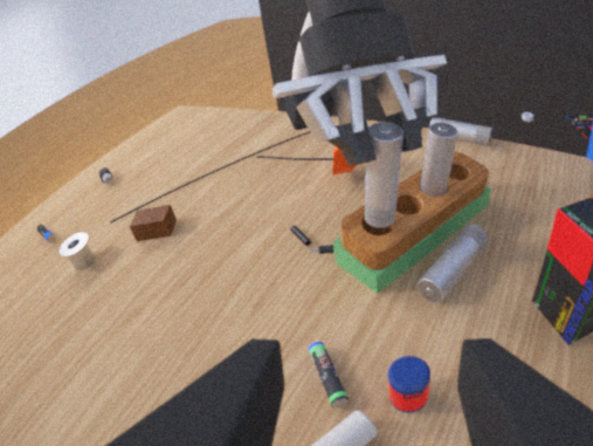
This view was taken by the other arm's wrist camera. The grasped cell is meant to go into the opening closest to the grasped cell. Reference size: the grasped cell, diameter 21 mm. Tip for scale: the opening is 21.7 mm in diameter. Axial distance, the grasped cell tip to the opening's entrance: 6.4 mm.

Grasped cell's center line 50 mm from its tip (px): x=383, y=158
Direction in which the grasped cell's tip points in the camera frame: [-0.02, 0.68, 0.73]
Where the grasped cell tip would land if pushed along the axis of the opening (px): x=379, y=223

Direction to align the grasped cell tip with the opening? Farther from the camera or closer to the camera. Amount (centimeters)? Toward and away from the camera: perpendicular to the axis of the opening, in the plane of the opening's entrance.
Farther, 0.07 cm

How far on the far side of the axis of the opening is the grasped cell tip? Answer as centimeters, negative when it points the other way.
-0.07
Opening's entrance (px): x=378, y=223
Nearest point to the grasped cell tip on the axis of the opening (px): x=379, y=216
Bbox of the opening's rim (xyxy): [363, 212, 393, 234]
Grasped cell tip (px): x=379, y=217
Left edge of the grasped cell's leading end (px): x=364, y=216
